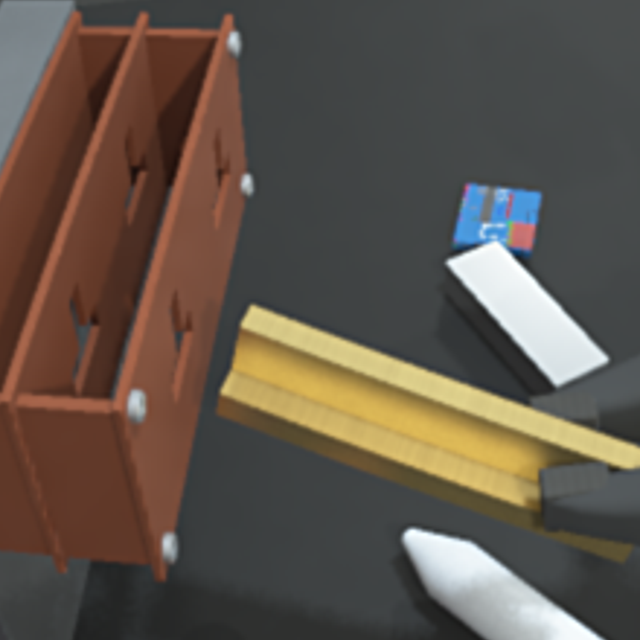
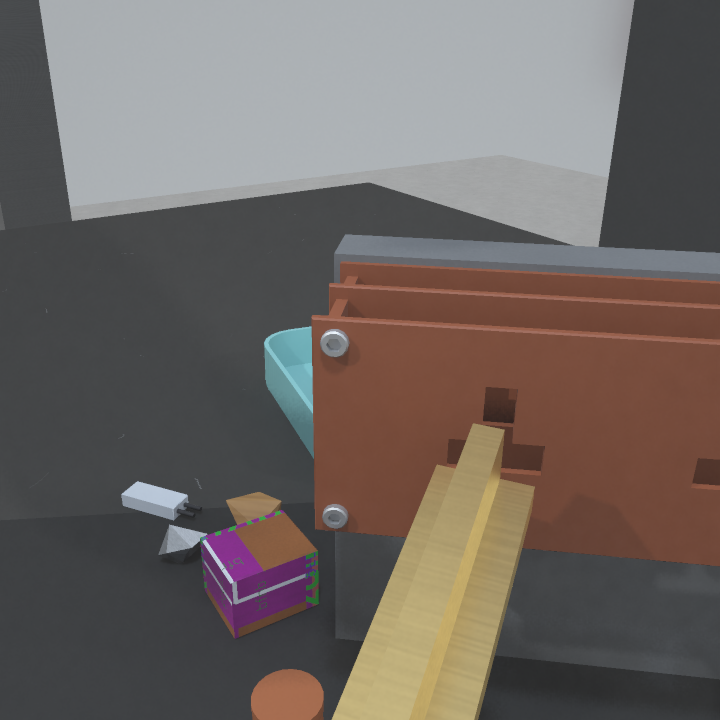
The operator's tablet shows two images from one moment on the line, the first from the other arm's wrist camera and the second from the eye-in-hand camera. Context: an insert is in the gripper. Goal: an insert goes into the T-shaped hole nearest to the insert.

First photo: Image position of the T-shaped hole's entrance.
(178, 333)

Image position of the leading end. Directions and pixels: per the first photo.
(239, 348)

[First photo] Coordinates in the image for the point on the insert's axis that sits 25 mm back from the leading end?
(346, 389)

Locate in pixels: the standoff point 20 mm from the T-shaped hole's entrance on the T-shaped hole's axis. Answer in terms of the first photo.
(267, 338)

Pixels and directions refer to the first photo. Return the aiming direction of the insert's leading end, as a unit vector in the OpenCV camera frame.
[-0.94, -0.34, 0.02]

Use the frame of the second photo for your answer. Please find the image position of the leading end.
(485, 464)

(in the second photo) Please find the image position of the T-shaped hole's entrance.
(497, 431)

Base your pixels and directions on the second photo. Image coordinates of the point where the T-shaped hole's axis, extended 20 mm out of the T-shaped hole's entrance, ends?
(500, 478)

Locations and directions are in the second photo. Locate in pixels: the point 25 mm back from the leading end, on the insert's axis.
(456, 551)

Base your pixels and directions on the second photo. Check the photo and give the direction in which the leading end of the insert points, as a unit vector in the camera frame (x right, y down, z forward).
[0.34, -0.57, 0.75]

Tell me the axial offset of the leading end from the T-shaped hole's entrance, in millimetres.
14.2

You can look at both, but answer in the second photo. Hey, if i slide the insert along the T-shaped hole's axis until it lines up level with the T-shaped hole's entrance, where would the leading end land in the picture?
(485, 431)

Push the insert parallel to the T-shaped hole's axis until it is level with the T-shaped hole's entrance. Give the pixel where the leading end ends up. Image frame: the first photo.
(176, 344)

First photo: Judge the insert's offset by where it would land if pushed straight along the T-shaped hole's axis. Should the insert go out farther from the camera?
Yes

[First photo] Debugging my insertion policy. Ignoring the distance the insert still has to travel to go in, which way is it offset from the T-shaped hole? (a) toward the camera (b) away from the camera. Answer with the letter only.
a

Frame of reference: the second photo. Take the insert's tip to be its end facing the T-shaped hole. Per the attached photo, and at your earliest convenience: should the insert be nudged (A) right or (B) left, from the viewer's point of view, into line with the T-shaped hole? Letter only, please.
A
